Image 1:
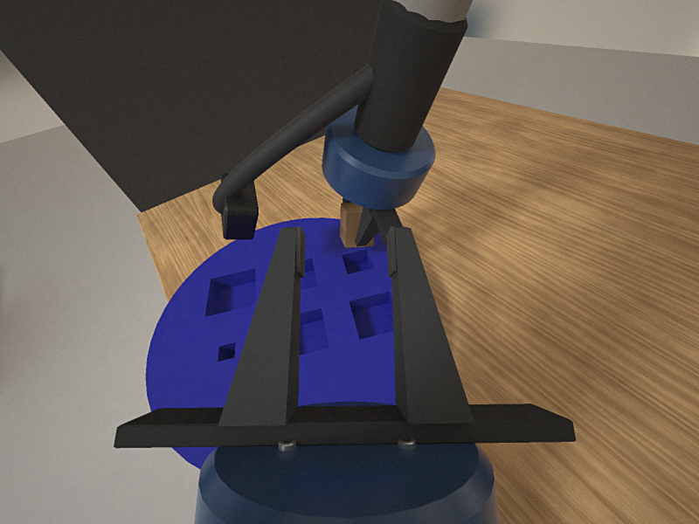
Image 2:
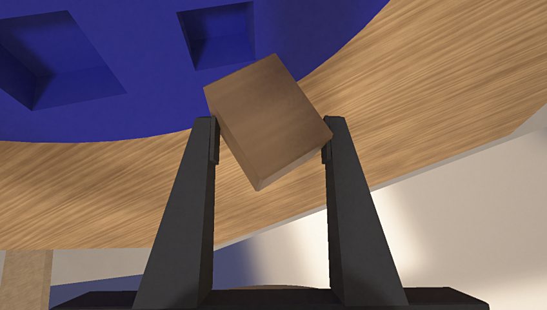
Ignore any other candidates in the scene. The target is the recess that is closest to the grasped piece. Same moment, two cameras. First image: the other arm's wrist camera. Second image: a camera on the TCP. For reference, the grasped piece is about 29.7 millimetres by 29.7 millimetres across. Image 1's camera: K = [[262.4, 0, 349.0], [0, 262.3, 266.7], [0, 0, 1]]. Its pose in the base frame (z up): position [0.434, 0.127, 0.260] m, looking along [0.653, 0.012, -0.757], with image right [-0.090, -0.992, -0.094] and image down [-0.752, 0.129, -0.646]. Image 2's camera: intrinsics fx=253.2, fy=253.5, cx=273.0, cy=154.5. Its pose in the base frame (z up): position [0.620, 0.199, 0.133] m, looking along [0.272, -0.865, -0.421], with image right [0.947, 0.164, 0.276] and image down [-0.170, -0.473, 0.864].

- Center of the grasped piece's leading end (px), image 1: (355,241)
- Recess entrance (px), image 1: (357,261)
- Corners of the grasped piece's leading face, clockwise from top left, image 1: (340,237), (364,236), (372,246), (345,248)
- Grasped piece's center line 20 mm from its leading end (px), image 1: (356,224)
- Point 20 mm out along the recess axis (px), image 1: (356,249)
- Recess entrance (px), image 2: (221,39)
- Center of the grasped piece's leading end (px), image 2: (239,89)
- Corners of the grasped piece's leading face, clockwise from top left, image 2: (204,86), (272,53), (265,91), (213,118)
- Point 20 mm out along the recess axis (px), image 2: (230,71)
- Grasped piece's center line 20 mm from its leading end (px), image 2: (265,128)
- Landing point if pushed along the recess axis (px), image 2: (225,40)
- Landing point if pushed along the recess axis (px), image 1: (357,260)

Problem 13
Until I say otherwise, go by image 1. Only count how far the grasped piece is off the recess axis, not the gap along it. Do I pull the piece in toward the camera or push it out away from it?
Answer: Pull it in toward the camera, 2.0 mm.

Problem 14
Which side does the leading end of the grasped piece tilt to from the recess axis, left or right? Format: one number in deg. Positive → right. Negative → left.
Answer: -8

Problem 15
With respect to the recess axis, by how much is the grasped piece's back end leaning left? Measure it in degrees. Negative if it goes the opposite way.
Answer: -8

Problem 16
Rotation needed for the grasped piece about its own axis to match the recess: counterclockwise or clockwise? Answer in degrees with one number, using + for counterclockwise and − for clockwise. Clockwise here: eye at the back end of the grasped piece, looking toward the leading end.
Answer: 0

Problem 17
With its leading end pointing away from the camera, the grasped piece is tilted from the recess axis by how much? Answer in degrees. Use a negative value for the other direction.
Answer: -19

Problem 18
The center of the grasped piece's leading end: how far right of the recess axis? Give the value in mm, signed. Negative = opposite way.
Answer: 0.7

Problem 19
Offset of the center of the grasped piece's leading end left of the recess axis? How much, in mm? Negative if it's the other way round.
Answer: -0.7
